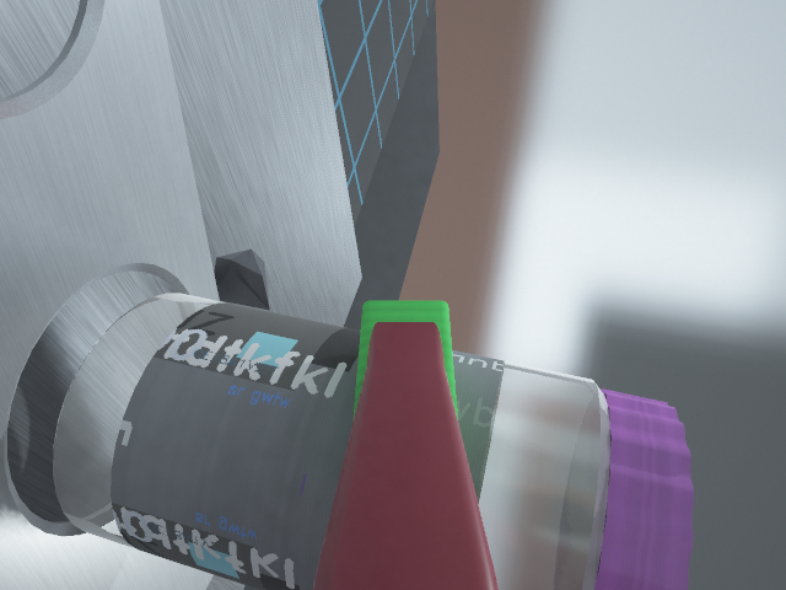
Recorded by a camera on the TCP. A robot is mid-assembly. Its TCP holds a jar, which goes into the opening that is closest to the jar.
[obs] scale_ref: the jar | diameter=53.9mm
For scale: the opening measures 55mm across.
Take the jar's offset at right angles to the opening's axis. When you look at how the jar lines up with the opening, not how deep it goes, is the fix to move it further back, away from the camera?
No
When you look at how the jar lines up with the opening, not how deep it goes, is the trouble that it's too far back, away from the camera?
Yes
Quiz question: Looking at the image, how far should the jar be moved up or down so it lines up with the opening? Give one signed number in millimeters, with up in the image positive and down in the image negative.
+1.7 mm
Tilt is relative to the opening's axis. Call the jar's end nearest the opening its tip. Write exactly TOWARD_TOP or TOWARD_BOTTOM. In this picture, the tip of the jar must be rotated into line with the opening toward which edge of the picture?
TOWARD_BOTTOM
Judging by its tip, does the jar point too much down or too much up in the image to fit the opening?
up
